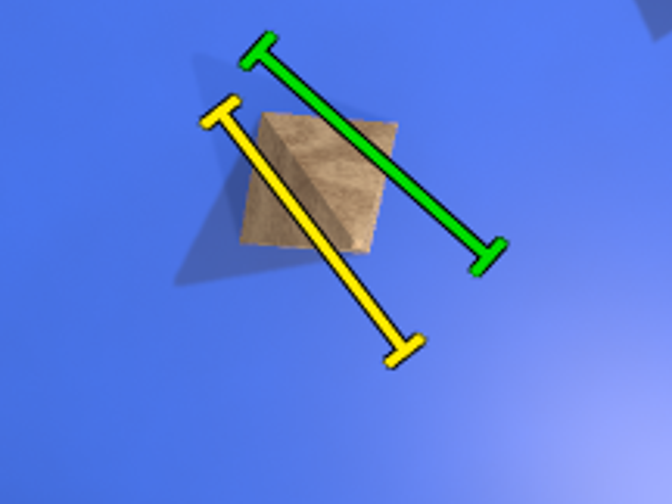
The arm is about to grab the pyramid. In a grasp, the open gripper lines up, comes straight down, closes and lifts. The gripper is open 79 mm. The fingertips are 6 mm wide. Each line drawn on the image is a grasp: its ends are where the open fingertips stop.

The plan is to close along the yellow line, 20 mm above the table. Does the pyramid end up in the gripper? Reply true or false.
false
